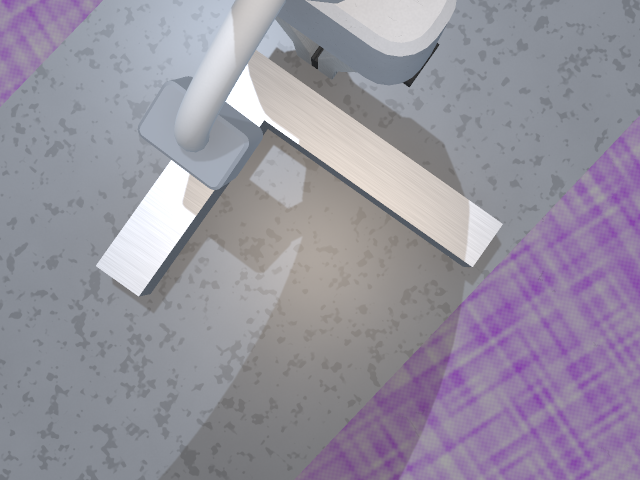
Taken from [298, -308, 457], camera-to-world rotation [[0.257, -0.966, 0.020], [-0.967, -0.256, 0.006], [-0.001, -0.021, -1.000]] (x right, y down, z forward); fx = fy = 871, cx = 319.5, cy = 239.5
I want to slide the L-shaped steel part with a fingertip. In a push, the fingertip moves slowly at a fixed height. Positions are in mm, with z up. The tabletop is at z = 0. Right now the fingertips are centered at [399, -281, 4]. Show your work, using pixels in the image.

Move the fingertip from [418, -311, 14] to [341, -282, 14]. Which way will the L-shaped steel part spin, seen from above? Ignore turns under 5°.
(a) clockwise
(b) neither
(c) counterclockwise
Center of mass: [288, 174]
Path: [385, 31] to [292, 162]
Looking along the push, its line passes 1 mm right of the center of mass.
That leaves almost no lever to turn it.
Answer: b
